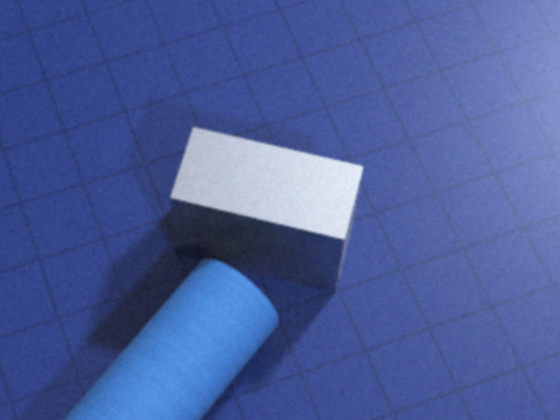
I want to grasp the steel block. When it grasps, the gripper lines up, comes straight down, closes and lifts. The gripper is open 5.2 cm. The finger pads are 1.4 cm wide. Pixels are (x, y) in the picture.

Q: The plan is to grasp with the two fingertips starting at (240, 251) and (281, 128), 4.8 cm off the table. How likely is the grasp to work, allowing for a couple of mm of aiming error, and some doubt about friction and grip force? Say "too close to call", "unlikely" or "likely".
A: too close to call
